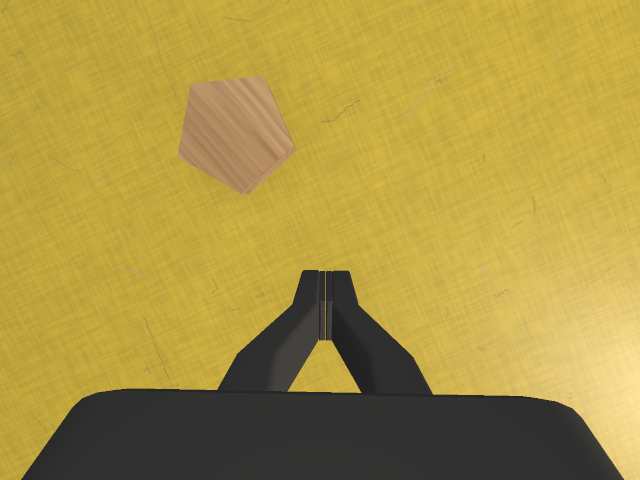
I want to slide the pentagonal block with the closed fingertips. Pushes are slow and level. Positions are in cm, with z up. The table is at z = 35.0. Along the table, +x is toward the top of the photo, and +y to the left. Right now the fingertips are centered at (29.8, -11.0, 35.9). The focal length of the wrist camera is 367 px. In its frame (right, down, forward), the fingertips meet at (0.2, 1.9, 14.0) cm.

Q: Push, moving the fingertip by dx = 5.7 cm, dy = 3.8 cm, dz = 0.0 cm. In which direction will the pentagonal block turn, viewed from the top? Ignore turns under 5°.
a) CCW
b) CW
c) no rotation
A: b

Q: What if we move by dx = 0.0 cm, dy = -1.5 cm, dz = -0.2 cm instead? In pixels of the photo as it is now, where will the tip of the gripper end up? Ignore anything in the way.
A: (364, 288)
